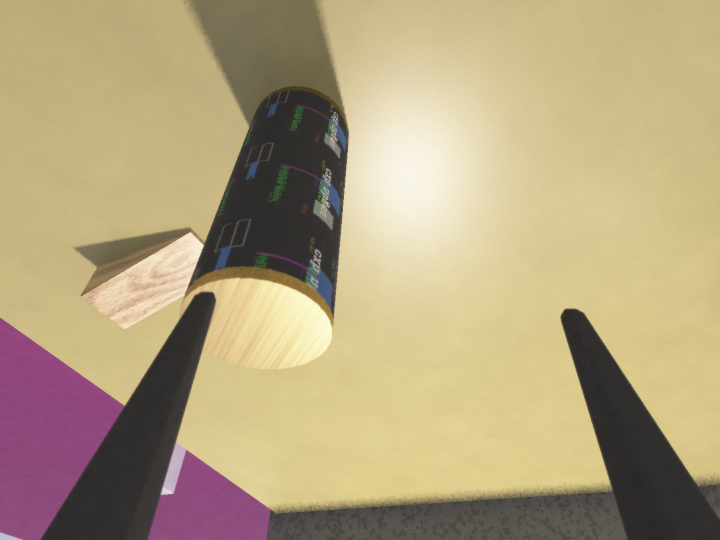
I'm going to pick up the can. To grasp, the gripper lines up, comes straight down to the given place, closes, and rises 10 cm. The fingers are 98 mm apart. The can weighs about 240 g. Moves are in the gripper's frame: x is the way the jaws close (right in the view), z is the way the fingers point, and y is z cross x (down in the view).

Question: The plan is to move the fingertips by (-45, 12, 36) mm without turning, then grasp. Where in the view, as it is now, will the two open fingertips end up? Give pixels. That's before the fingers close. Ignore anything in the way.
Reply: (119, 235) and (396, 248)

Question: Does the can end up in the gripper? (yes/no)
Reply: no
